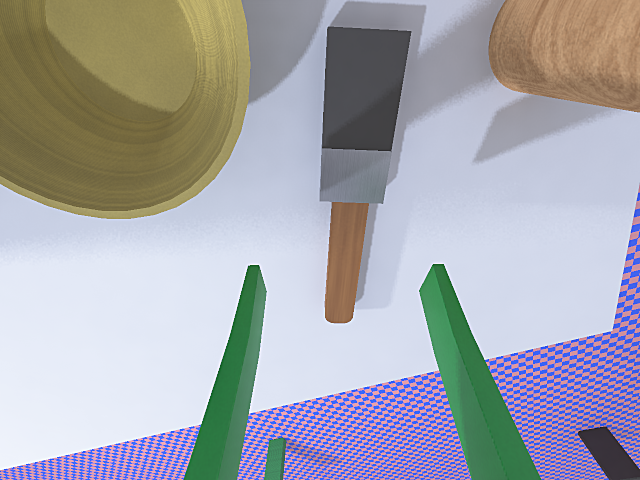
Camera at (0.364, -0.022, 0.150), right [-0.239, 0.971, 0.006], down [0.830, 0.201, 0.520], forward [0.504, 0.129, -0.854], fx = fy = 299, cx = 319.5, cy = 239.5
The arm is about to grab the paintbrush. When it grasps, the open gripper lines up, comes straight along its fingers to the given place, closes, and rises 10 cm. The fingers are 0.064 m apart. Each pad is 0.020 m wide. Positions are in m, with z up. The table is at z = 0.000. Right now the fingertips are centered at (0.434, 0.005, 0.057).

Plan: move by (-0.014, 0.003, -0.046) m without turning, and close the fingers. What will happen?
It's held firmly, and lifts cleanly.

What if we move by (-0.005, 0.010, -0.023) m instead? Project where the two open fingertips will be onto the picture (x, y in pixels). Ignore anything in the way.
(295, 242) and (435, 241)

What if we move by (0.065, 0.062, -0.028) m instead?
(356, 350) and (461, 349)

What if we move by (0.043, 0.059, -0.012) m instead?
(366, 347) and (487, 346)

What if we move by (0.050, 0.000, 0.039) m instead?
(227, 448) and (401, 447)

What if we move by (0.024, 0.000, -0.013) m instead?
(260, 300) and (396, 299)

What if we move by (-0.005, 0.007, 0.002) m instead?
(283, 276) and (450, 275)

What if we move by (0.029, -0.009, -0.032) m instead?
(247, 278) and (368, 278)

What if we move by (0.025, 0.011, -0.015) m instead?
(284, 303) and (416, 302)
